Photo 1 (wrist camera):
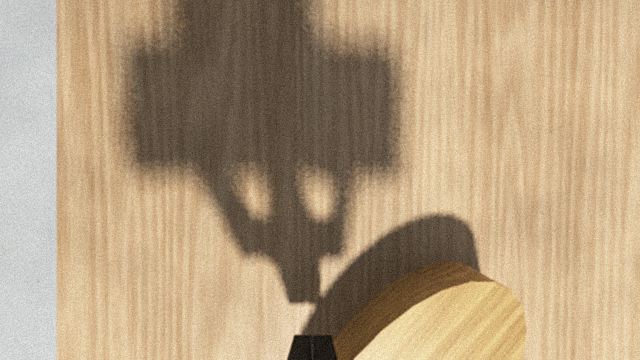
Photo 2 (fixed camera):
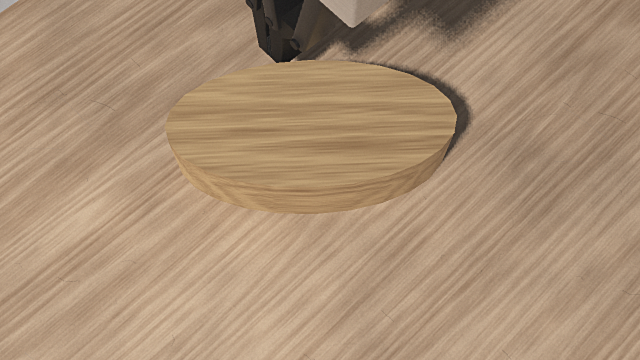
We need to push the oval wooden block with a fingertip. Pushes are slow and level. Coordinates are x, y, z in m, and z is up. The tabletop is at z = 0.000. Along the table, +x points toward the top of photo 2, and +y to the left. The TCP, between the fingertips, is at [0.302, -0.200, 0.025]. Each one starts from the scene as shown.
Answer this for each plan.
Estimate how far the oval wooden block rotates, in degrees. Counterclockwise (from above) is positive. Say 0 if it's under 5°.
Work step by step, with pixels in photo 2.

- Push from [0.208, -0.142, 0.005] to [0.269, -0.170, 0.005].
Center of mass: [311, 137]
Path: [145, 256] to [217, 130]
Looking along the push, its line passes 0.044 m left of the center of mass.
Pushing on the left turns it clockwise.
Answer: -24

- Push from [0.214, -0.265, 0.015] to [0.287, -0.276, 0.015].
Center of mass: [311, 137]
Path: [432, 237] to [446, 89]
Looking along the push, its line passes 0.058 m right of the center of mass.
Pushing on the right turns it counterclockwise.
Answer: 30

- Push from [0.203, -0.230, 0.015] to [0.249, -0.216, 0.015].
Center of mass: [311, 137]
Path: [350, 262] to [317, 161]
Looking along the push, its line passes 0.001 m left of the center of mass.
That leaves almost no lever to turn it.
Answer: 0

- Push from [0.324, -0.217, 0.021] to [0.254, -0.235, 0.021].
Center of mass: [311, 137]
Path: [319, 13] to [359, 146]
Looking along the push, its line passes 0.019 m left of the center of mass.
Pushing on the left turns it clockwise.
Answer: -39

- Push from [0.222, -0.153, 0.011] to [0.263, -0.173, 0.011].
Center of mass: [311, 137]
Path: [170, 222] to [221, 135]
Looking along the push, its line passes 0.038 m left of the center of mass.
Pushing on the left turns it clockwise.
Answer: -21

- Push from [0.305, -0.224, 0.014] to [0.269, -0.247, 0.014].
Center of mass: [311, 137]
Path: [333, 55] to [384, 123]
Looking along the push, its line passes 0.033 m left of the center of mass.
Pushing on the left turns it clockwise.
Answer: -29
